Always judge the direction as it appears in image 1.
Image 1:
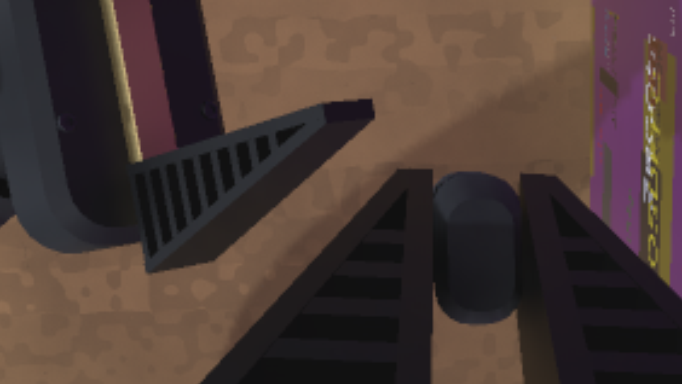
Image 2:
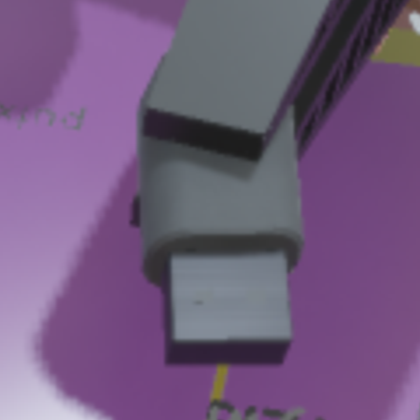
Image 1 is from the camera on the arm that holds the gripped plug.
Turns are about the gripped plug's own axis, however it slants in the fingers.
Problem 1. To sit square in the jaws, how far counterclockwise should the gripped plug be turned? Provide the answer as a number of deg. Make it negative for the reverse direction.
-4
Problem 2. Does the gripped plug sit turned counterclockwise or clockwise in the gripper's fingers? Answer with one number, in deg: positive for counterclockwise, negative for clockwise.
+4
